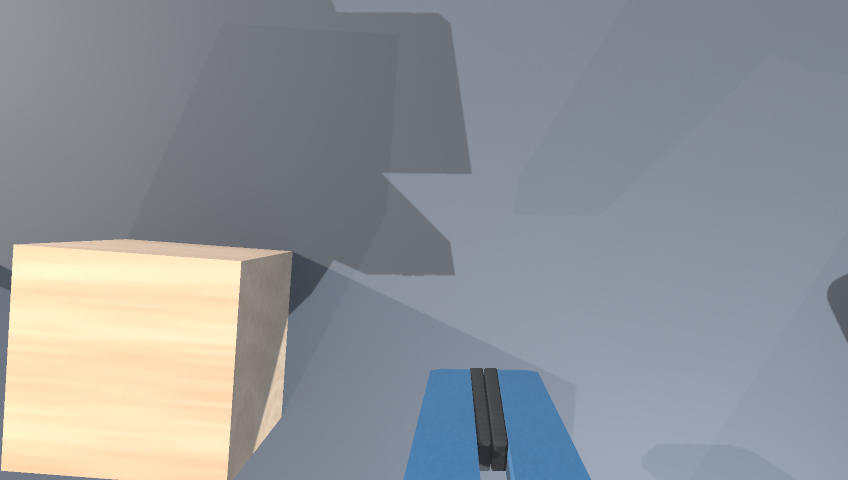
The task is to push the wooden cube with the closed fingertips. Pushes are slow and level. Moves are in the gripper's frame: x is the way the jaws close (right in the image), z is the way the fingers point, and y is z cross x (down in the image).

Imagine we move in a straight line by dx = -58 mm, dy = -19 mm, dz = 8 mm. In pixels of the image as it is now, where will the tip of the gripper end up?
(176, 264)

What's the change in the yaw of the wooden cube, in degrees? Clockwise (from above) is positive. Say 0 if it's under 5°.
-31
